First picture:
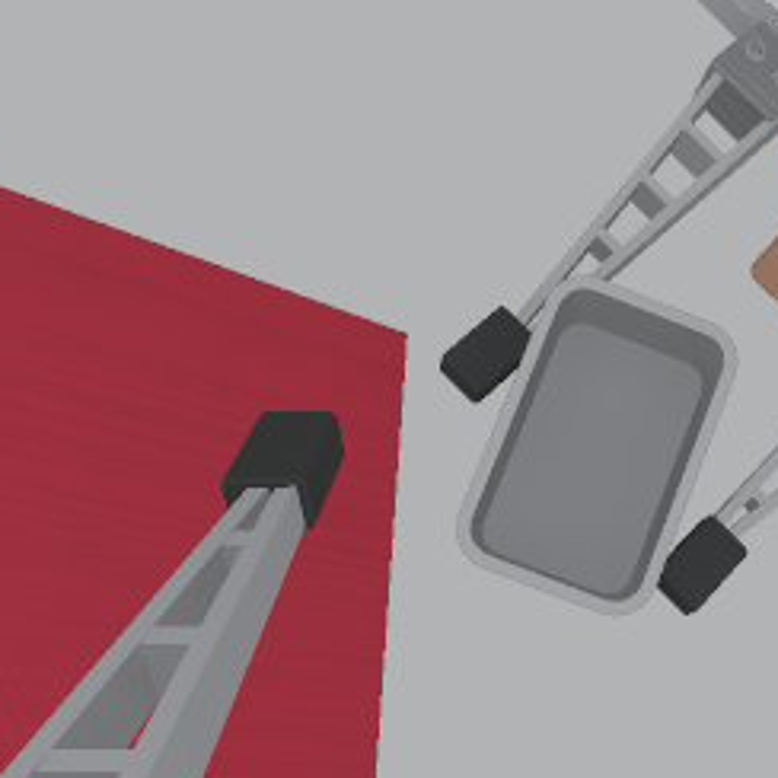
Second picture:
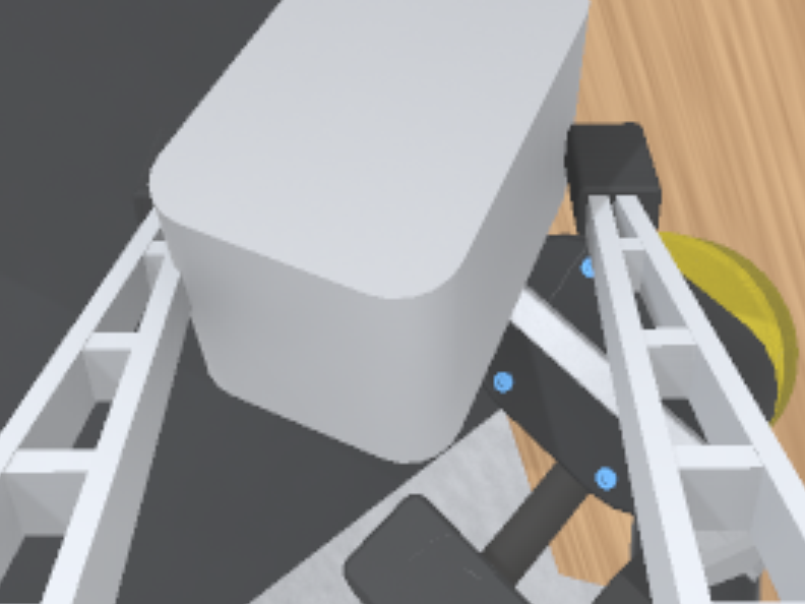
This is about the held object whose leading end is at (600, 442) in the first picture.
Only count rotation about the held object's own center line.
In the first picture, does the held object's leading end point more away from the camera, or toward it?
toward
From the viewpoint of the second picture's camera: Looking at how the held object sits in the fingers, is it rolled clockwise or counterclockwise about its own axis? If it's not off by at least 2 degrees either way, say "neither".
clockwise
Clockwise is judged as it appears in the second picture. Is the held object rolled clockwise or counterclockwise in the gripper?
clockwise
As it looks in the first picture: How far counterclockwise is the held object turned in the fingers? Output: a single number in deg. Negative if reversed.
+24
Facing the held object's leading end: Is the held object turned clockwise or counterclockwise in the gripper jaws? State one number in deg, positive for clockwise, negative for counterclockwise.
-24
